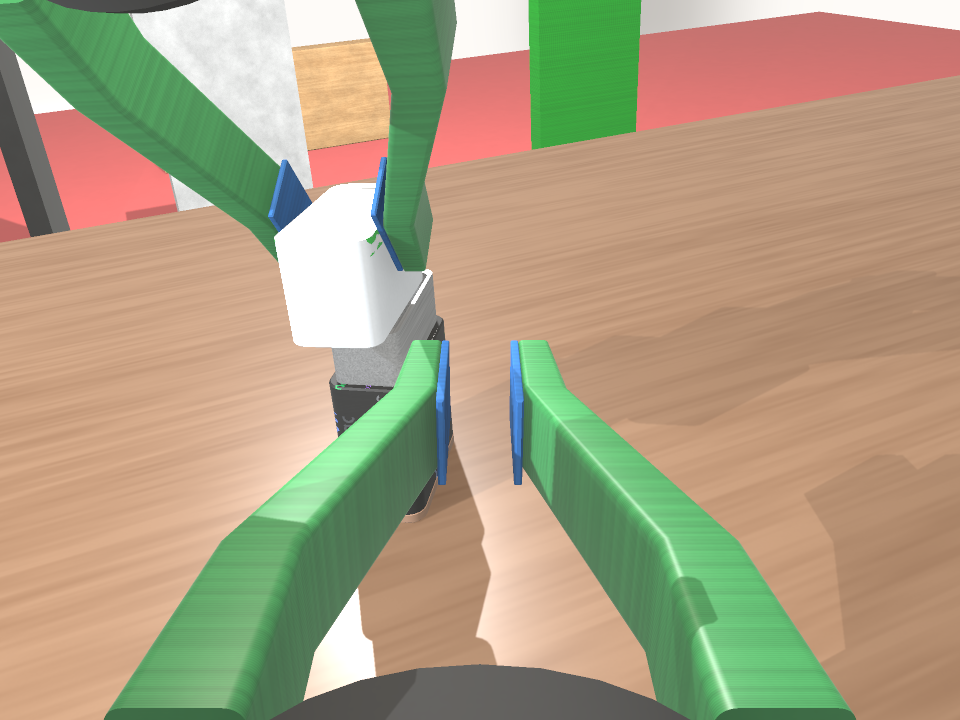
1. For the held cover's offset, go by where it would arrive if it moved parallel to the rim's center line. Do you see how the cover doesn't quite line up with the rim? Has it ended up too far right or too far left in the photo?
It's ended up too far left.
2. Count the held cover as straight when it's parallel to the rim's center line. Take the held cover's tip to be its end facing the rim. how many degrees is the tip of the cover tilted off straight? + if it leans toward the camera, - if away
+2°
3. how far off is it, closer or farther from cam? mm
closer, 20.7 mm
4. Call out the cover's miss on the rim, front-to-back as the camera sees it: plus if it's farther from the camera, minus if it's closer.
-20.7 mm
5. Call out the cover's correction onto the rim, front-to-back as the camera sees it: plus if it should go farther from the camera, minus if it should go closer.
+20.7 mm
